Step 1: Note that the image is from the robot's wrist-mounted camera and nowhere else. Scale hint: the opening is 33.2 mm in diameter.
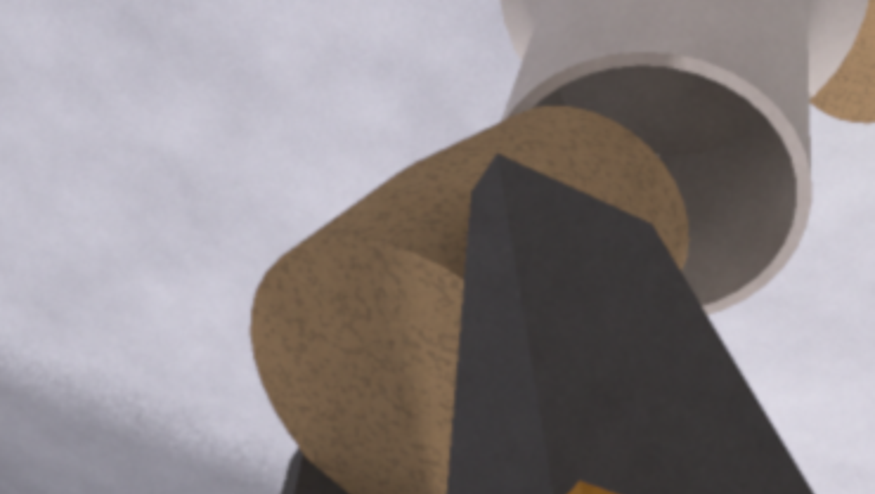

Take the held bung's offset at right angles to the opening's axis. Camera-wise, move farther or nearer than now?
Nearer

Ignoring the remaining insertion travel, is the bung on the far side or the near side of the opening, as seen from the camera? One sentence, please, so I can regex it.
It is on the far side.

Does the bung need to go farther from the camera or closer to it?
Closer to the camera, by 1.0 mm.

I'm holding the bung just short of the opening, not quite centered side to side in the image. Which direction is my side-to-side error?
Leftward.

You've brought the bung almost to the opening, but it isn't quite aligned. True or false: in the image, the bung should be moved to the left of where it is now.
False

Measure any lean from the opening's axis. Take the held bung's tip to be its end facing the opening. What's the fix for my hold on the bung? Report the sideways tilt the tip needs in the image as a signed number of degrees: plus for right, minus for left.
-18°
